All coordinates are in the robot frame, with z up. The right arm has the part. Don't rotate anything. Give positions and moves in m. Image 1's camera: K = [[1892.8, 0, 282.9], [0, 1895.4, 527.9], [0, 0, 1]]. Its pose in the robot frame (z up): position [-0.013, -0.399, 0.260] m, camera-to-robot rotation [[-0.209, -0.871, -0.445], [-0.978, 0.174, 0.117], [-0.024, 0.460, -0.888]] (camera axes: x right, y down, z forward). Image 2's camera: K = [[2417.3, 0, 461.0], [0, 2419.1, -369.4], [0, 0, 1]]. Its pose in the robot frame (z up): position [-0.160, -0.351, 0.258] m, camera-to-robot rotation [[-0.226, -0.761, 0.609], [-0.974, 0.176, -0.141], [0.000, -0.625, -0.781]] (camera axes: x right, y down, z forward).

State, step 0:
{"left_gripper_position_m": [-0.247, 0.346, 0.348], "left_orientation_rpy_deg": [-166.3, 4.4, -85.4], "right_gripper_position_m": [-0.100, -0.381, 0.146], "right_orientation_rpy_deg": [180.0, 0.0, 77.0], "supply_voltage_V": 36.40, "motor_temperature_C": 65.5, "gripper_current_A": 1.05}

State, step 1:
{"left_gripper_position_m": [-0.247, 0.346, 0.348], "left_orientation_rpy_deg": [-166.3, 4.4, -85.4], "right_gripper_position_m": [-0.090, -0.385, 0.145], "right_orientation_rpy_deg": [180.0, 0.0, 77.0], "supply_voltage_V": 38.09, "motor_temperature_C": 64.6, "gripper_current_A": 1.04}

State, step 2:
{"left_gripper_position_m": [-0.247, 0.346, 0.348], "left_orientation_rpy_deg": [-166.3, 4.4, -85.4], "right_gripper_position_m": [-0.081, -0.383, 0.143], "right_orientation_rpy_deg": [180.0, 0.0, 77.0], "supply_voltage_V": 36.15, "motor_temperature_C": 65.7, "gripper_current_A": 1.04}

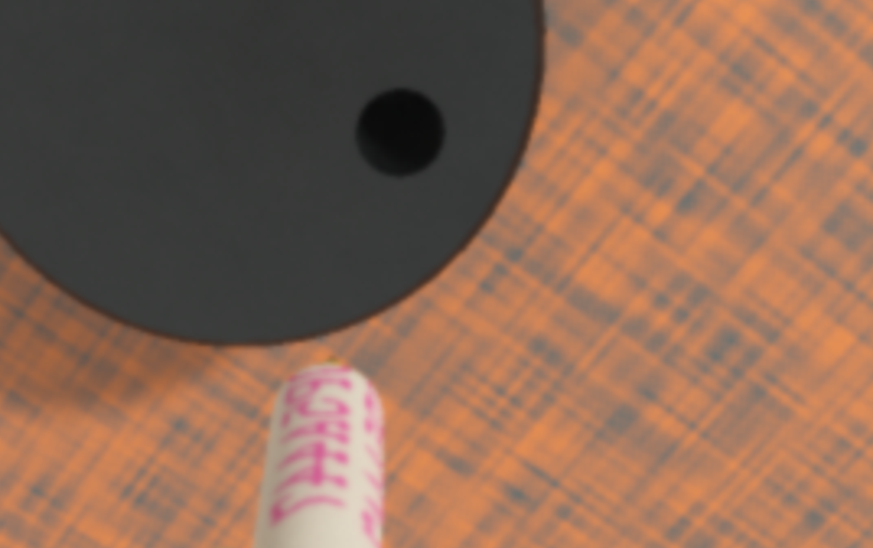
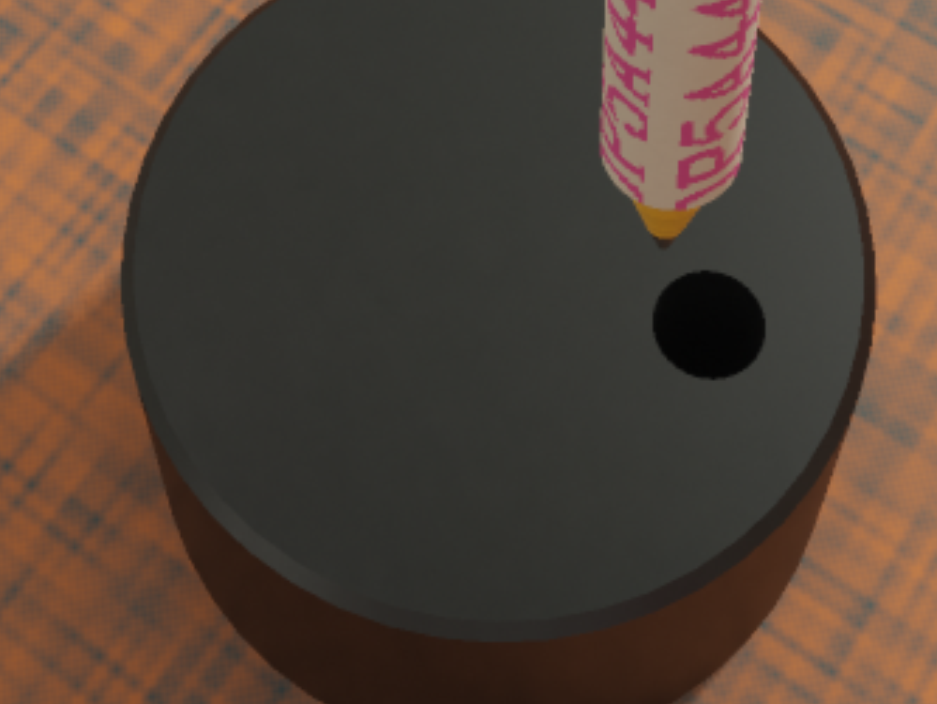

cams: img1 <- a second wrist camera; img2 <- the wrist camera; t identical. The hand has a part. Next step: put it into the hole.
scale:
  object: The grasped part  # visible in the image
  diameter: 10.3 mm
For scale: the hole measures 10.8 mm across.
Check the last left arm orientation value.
[-166.3, 4.4, -85.4]
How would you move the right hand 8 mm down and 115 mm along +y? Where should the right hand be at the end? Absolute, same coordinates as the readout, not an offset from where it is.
[-0.081, -0.268, 0.135]
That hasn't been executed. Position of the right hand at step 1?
[-0.090, -0.385, 0.145]
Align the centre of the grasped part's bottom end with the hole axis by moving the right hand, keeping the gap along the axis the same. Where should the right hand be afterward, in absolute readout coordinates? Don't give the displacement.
[-0.071, -0.393, 0.143]
